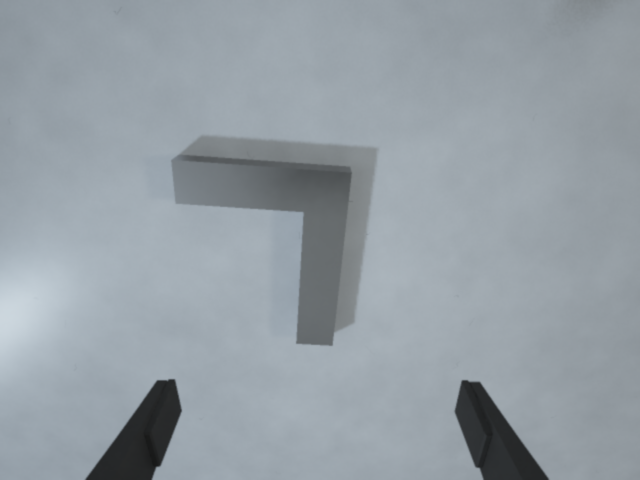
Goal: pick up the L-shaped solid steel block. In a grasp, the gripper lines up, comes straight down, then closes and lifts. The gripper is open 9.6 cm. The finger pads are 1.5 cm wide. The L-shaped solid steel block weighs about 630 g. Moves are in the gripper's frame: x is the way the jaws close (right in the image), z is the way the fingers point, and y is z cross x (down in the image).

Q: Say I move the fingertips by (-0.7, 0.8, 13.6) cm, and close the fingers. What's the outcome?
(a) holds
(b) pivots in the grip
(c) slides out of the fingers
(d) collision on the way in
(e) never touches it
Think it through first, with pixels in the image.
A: Open fingertips: (237, 240) and (379, 241)
Their height above the table: 0.6 cm
Way in: clear.
The fingers overlap it by 0.8 cm from their tips.
Width at the pads: 2.7 cm
Once gripped, the pads press on it head-on.
Weight: about 630 g
Center of mass: (293, 235), 2.1 cm horizontally from the middle of where it's gripped
The pads can hold that.
Answer: a
